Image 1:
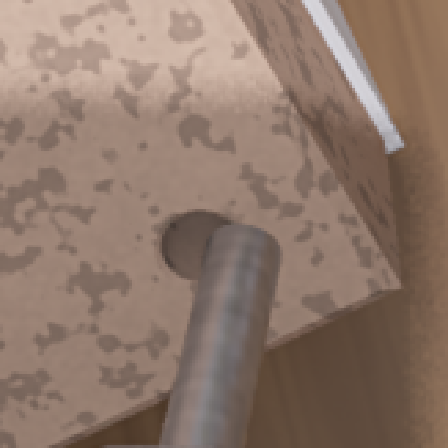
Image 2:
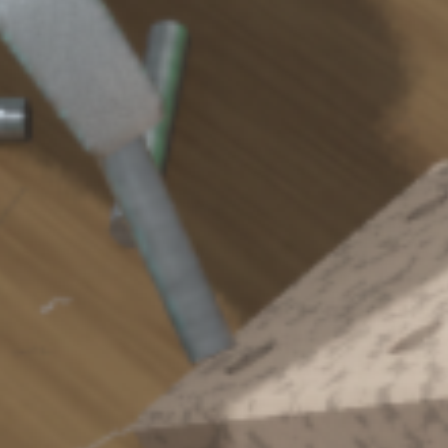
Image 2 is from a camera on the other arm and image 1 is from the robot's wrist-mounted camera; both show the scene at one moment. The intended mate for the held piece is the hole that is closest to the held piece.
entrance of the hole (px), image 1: (200, 250)
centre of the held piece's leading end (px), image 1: (244, 251)
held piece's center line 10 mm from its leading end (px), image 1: (218, 370)
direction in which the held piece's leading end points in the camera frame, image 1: [0.18, -0.69, 0.71]
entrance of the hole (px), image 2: (249, 356)
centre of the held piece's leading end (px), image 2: (213, 355)
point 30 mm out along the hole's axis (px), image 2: (76, 81)
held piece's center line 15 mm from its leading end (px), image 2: (146, 206)
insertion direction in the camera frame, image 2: [0.45, 0.78, 0.43]
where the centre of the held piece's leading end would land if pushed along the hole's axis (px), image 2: (225, 374)
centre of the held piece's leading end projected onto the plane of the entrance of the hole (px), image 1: (244, 235)

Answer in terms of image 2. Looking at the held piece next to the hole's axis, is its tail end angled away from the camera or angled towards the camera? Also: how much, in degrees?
17° away

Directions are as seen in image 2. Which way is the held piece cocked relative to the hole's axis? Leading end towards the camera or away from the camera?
towards

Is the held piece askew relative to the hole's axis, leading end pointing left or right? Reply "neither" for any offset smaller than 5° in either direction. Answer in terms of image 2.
left

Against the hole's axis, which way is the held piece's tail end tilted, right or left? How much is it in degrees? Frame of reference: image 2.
8° right

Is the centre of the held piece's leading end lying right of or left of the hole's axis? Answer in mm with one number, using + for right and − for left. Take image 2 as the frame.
-2.8

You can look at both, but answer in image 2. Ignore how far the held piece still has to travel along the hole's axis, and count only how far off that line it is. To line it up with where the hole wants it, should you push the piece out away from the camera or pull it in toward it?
Push out

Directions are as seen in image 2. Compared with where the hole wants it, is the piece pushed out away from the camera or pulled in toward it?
Pulled in
